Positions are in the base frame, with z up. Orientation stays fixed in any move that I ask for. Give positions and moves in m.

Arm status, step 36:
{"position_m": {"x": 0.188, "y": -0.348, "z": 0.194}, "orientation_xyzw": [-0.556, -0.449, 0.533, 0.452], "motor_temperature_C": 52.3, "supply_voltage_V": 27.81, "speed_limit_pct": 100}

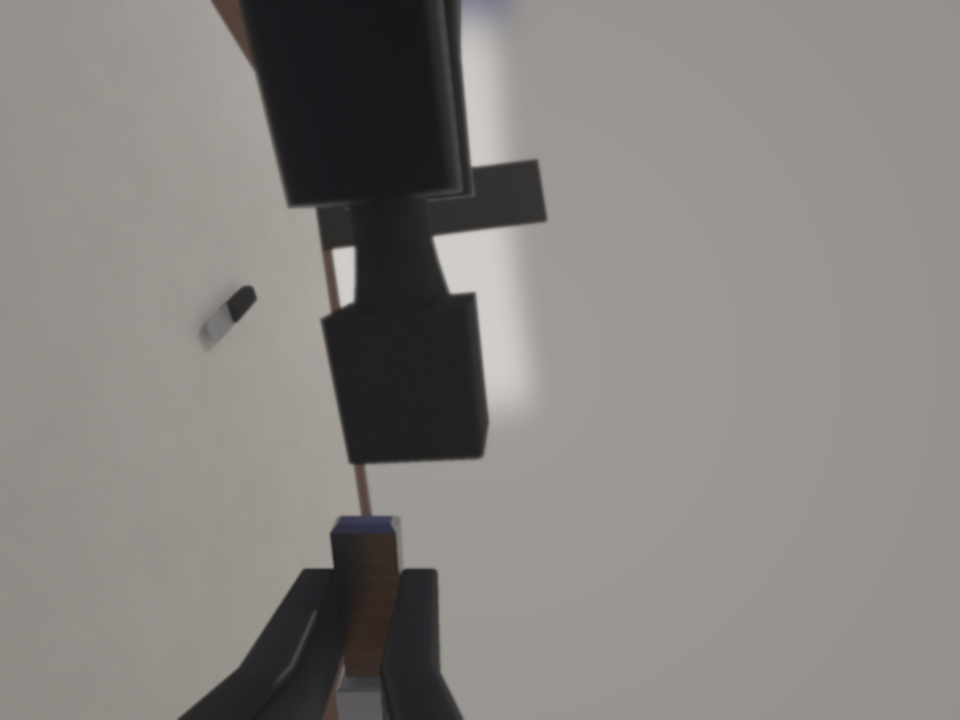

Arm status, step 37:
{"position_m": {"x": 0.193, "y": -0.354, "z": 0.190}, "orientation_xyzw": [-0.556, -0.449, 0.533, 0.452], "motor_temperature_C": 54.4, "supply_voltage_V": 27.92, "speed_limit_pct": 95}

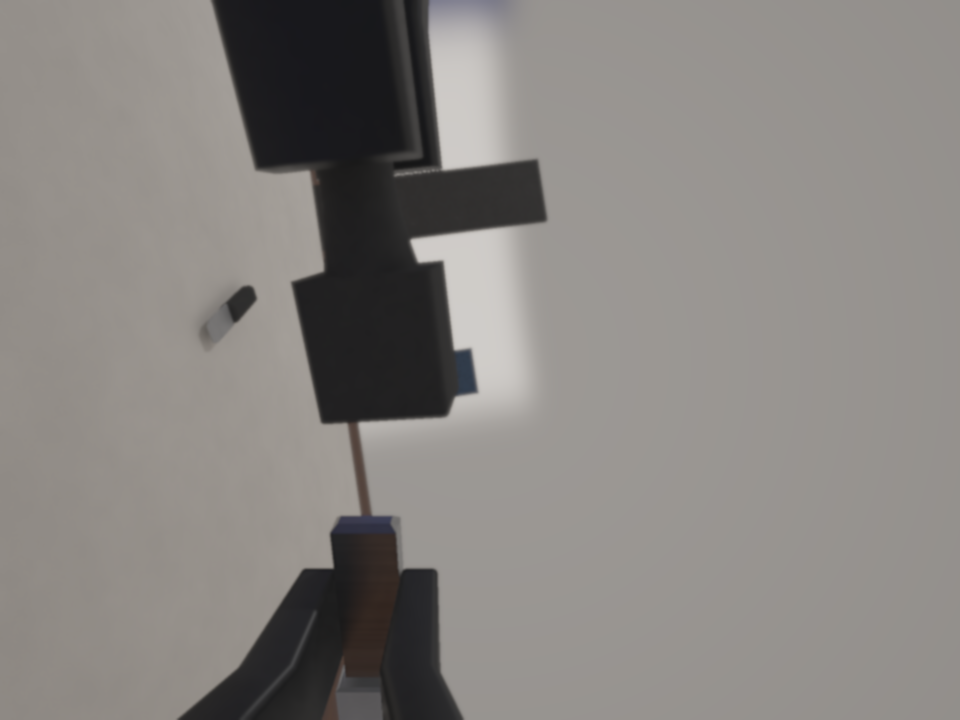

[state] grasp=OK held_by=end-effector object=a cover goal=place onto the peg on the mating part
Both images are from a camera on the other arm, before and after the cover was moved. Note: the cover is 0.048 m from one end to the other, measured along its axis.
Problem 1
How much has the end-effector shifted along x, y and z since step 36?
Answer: {"x": 0.005, "y": -0.006, "z": -0.004}
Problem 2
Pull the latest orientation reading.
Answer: [-0.556, -0.449, 0.533, 0.452]
